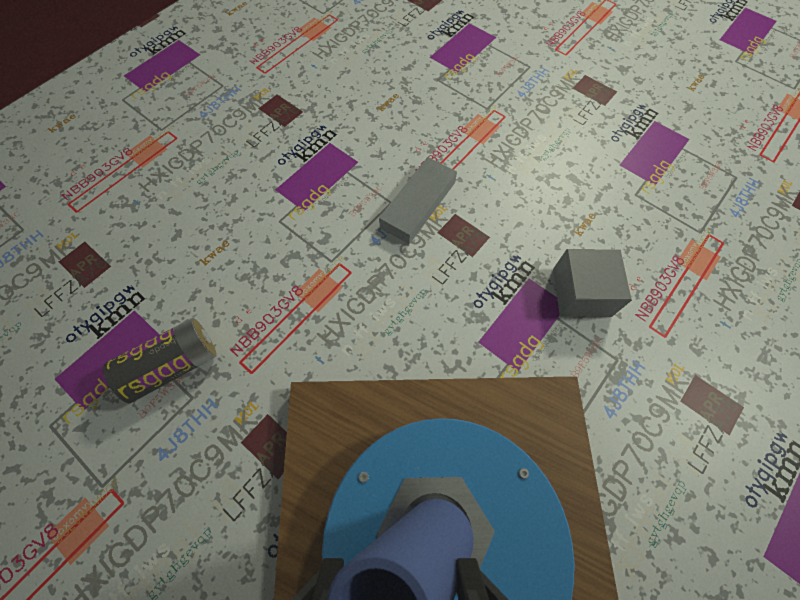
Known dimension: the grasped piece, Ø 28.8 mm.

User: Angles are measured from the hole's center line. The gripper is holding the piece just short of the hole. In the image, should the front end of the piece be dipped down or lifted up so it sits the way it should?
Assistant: down
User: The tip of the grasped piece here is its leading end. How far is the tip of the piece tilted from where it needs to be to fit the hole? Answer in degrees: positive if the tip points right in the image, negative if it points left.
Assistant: +16°
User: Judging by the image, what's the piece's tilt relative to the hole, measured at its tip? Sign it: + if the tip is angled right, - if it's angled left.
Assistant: 16°
